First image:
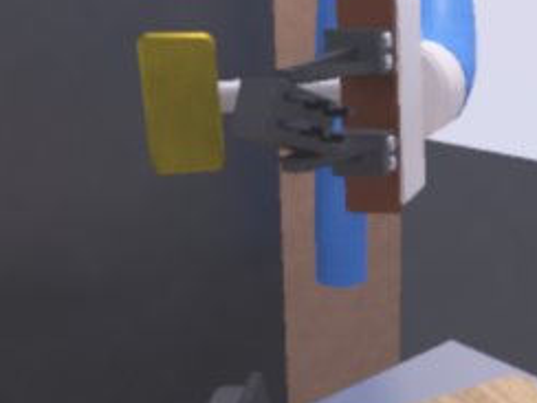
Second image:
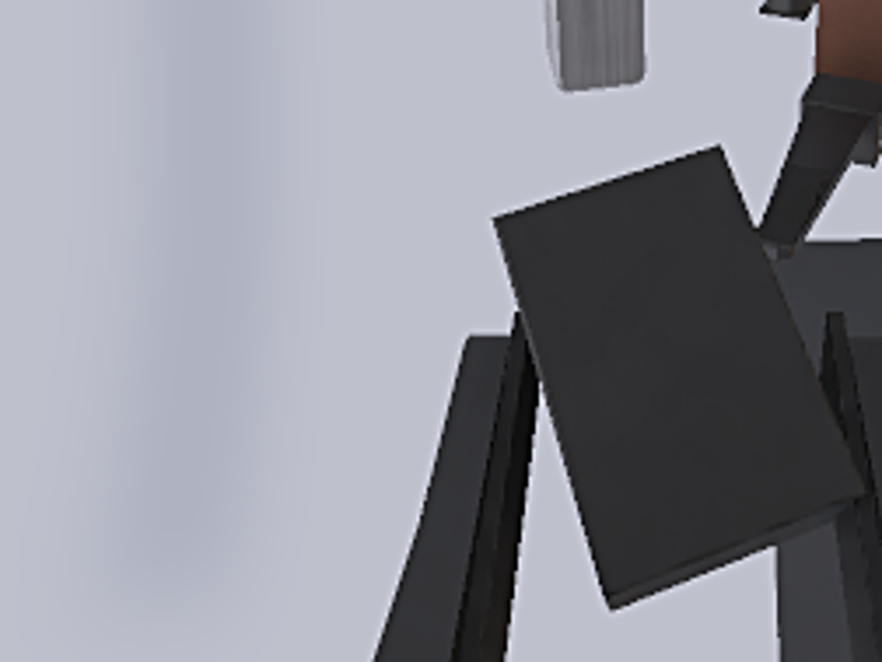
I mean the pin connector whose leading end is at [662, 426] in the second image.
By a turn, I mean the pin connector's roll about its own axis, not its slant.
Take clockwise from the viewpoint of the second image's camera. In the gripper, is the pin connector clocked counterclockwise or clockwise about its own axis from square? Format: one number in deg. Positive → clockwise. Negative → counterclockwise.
-20
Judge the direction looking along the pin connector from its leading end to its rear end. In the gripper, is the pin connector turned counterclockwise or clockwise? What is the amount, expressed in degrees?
Clockwise, 20 degrees
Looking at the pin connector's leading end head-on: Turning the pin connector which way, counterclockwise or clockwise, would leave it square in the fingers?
Counterclockwise
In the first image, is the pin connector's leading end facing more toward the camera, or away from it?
Toward
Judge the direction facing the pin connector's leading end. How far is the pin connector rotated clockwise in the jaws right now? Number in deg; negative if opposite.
20
